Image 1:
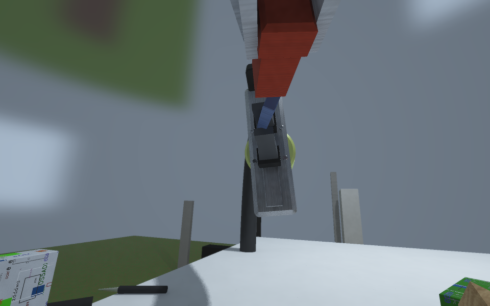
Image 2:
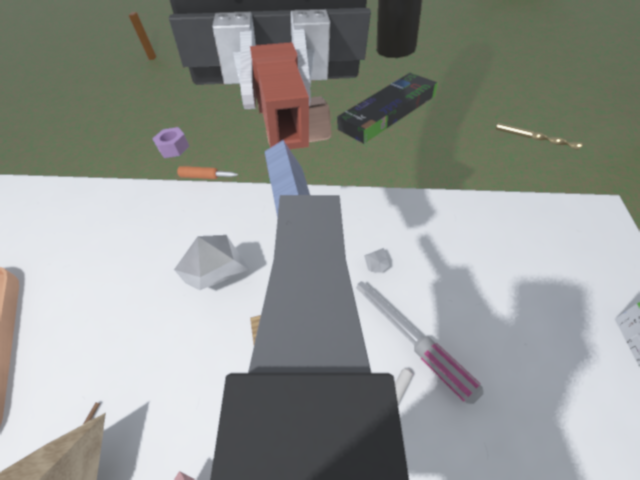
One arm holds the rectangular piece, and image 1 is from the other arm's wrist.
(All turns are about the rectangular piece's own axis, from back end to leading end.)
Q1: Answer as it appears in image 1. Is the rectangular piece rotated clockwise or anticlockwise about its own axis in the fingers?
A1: clockwise
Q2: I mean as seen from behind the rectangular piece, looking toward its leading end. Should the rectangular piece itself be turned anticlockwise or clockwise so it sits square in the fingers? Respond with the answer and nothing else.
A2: clockwise
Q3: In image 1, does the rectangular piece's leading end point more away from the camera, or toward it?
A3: toward
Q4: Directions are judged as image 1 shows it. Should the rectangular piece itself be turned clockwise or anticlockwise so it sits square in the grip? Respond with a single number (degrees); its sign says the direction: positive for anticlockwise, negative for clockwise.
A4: 27
